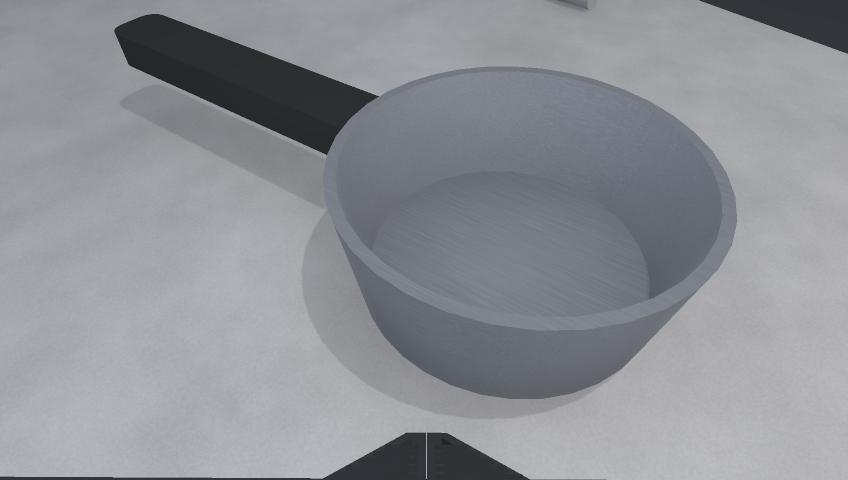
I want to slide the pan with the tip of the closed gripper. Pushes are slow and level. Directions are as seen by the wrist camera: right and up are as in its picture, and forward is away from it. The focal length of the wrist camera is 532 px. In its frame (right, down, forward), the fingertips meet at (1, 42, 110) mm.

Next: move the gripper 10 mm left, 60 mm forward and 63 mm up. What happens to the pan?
It slides, and turns clockwise by about 30° (seen from above).
